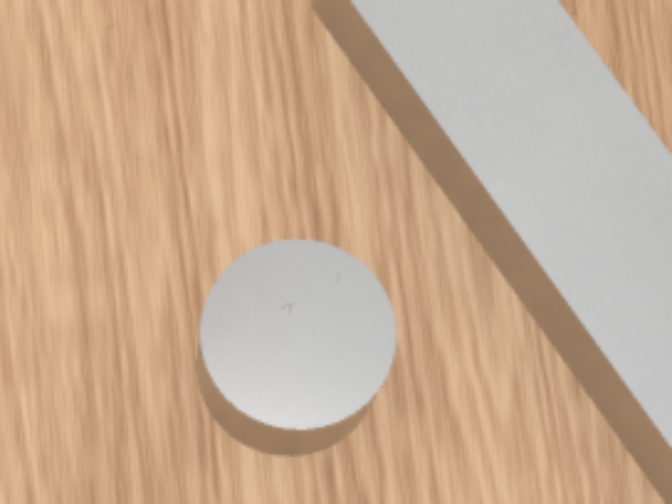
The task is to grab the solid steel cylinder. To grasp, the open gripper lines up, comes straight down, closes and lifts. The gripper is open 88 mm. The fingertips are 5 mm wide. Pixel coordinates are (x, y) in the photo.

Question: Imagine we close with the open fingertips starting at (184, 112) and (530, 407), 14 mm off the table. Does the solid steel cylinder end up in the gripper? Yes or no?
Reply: No
